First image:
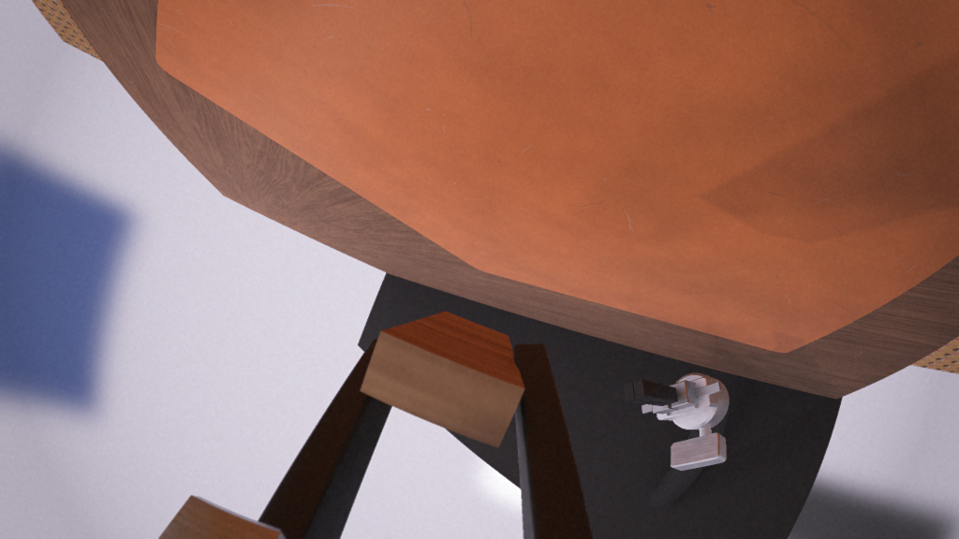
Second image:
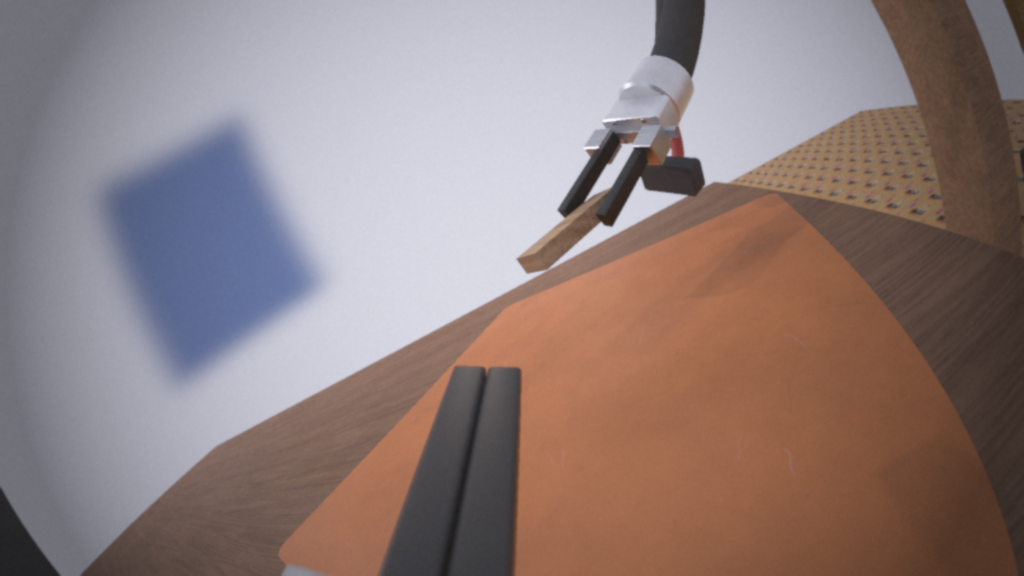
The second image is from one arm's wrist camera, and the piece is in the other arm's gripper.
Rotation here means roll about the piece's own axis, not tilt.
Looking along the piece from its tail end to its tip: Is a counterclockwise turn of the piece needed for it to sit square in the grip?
yes
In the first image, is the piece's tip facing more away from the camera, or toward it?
away
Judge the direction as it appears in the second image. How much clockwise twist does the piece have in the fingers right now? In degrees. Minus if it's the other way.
-20.5
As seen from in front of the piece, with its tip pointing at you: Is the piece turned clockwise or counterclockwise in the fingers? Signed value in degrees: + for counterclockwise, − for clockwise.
20.5
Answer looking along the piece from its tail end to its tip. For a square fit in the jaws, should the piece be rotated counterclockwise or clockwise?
counterclockwise
